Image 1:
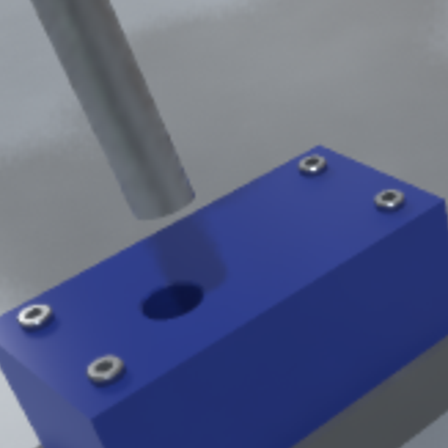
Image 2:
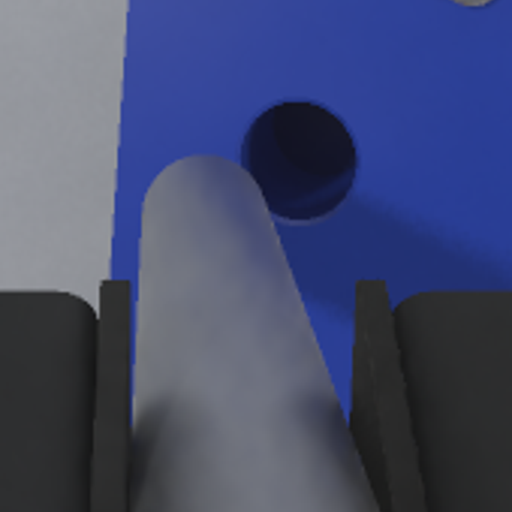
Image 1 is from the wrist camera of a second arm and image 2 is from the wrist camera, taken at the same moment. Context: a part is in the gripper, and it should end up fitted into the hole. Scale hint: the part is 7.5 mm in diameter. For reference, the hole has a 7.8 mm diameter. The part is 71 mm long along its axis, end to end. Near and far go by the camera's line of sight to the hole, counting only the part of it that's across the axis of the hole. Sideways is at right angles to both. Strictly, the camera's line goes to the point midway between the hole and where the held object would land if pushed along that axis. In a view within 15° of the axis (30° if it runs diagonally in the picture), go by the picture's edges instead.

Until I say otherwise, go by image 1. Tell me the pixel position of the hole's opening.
(172, 299)
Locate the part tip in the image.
(164, 205)
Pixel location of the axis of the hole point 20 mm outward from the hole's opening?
(120, 163)
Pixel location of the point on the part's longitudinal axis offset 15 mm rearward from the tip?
(109, 85)
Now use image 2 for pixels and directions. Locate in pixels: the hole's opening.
(297, 161)
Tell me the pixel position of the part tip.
(204, 218)
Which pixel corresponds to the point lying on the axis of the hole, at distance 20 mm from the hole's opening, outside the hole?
(264, 209)
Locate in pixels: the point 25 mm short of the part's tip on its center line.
(218, 308)
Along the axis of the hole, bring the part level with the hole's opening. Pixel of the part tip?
(236, 181)
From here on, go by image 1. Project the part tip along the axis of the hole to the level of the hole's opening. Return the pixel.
(200, 304)
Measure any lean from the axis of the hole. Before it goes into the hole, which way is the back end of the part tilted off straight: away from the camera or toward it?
The back end is tilted 9° away from the camera.
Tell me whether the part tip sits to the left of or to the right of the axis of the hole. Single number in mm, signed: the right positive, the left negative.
3.1
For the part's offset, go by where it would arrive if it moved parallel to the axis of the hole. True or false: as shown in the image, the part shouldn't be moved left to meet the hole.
False
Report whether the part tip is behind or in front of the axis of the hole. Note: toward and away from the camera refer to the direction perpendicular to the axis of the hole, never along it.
in front
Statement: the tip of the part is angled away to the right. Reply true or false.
true
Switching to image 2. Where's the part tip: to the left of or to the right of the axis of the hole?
left
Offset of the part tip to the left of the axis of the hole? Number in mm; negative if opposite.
4.1
